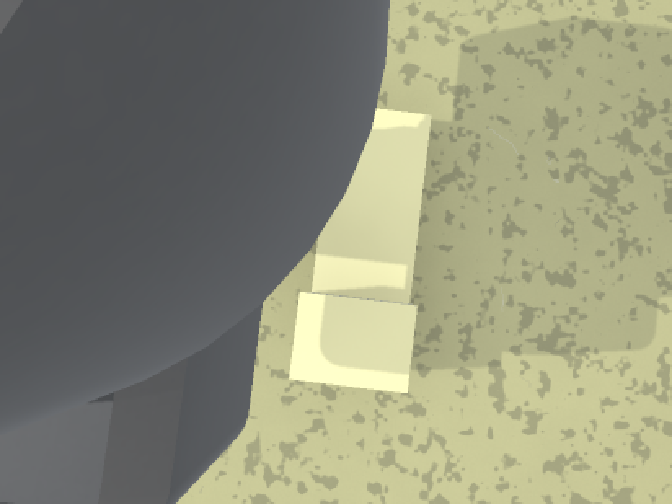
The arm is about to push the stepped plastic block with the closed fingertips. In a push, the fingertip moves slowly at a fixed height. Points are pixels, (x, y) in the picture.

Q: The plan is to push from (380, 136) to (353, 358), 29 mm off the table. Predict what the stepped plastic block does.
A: It slides along with almost no turn.
